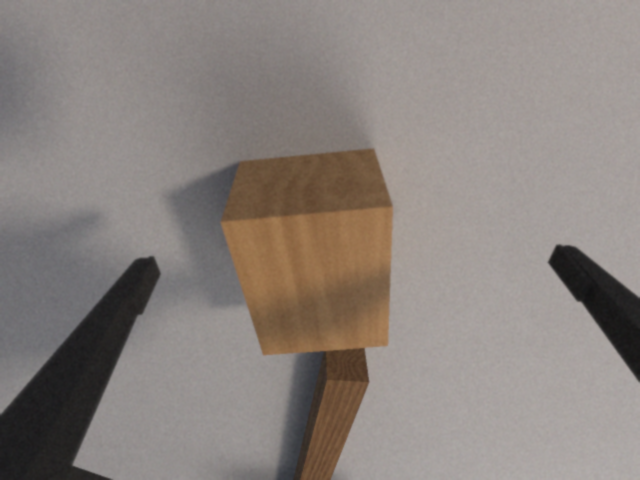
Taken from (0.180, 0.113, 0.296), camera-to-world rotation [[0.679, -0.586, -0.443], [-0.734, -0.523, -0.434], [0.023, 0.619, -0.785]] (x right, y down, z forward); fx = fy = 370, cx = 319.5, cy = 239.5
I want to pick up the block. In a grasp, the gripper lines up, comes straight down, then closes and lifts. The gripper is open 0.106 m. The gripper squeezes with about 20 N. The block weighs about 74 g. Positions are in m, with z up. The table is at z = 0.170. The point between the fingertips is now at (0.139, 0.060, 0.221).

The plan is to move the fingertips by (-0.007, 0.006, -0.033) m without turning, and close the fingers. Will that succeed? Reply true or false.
true

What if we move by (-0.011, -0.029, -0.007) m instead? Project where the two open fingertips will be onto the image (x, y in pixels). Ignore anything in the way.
(230, 312) and (548, 303)

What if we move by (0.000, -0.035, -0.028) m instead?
(269, 260) and (556, 252)

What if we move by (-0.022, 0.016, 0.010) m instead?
(45, 306) and (459, 294)
